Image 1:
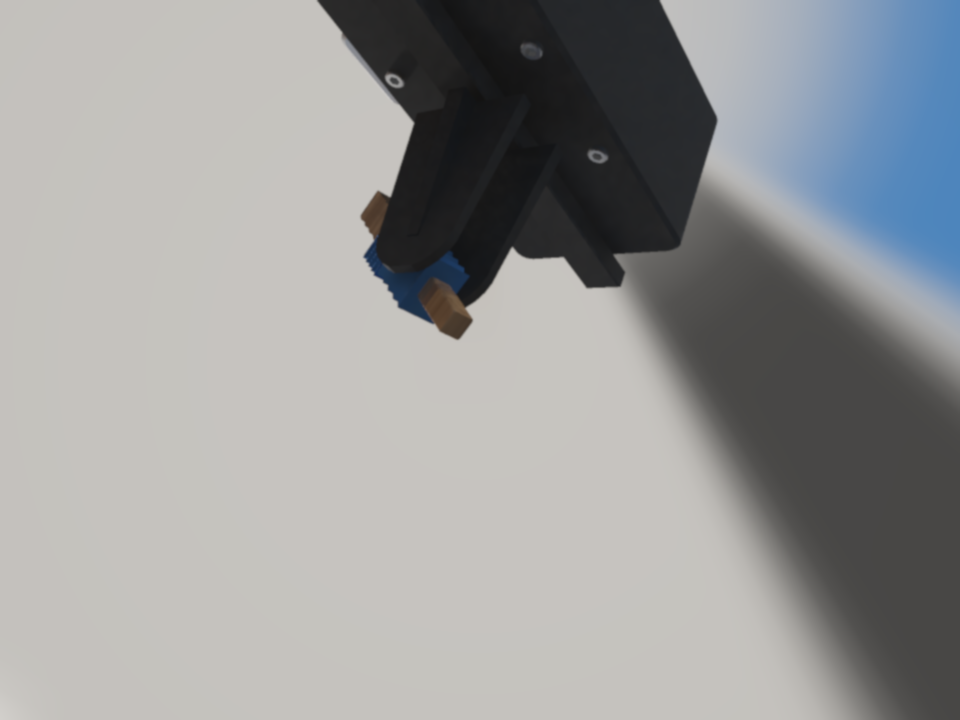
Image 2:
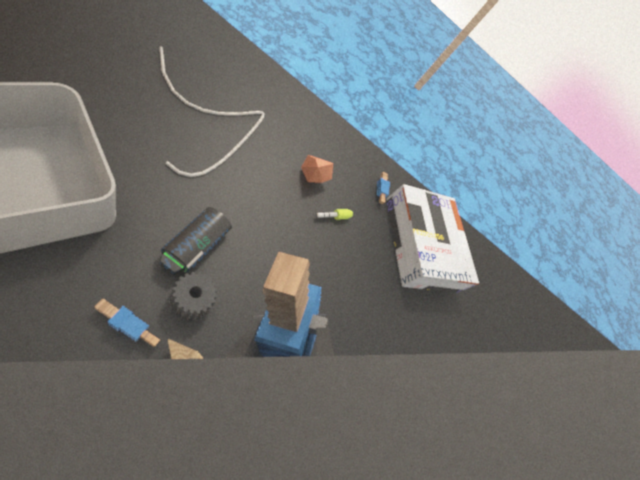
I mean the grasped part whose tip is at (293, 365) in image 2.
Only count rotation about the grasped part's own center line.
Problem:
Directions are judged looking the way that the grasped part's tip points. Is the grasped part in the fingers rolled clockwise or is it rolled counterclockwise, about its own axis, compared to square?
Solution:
clockwise
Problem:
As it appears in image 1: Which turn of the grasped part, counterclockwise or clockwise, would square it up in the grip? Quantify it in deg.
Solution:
clockwise, 17°
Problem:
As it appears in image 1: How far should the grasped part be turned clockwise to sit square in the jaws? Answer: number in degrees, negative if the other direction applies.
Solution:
+17
